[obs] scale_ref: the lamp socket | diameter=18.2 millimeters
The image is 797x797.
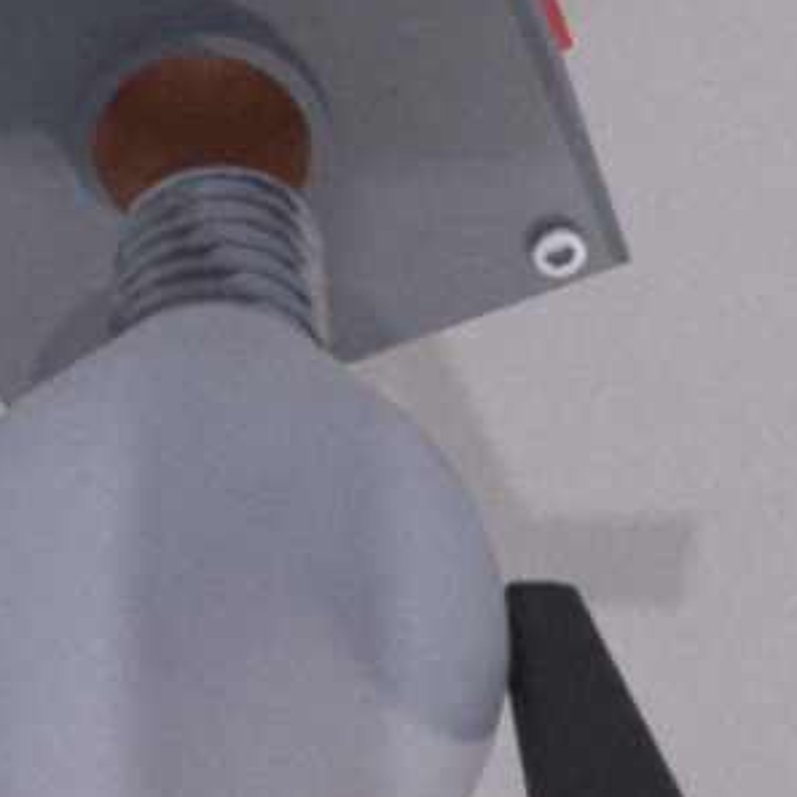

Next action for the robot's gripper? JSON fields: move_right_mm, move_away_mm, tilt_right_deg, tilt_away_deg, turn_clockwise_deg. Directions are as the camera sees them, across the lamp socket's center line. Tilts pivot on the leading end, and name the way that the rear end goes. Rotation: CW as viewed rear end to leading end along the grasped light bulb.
{"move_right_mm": -1.7, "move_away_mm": -3.8, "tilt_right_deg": 1, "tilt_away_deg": -7, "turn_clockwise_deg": 0}

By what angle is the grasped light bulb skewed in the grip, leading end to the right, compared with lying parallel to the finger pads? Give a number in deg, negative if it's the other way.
1

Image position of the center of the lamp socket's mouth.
(202, 152)

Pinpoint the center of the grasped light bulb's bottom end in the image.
(221, 242)

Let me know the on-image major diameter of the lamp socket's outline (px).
219 px

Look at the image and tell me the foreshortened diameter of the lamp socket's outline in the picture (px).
188 px

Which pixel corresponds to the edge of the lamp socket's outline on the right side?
(311, 154)

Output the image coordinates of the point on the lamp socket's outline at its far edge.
(201, 243)

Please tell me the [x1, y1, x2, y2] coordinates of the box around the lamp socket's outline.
[93, 54, 311, 243]

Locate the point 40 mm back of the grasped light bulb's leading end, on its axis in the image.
(204, 648)

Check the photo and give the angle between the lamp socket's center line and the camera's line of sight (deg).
30 degrees

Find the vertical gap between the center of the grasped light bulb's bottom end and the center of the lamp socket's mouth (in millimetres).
7.8 mm

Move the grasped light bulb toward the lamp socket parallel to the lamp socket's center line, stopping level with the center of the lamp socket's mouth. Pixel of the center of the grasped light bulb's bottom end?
(222, 191)

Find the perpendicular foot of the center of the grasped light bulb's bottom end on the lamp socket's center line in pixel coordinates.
(201, 201)

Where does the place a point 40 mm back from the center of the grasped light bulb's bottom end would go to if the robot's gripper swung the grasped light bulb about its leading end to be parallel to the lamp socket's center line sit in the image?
(217, 596)

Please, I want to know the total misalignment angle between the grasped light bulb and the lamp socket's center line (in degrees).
7 degrees
